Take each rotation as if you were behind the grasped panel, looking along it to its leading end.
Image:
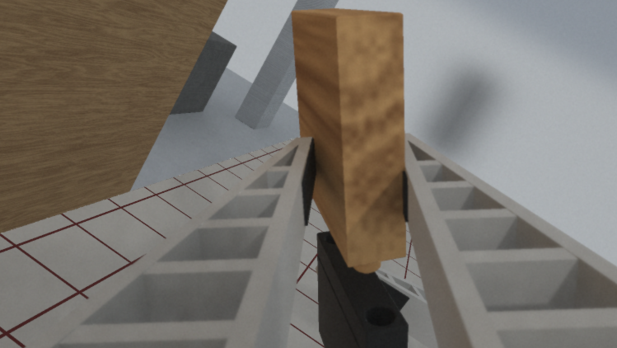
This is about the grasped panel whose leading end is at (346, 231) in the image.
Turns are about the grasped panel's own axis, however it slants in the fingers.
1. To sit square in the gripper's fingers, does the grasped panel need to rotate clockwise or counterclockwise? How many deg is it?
Clockwise, 15.3°
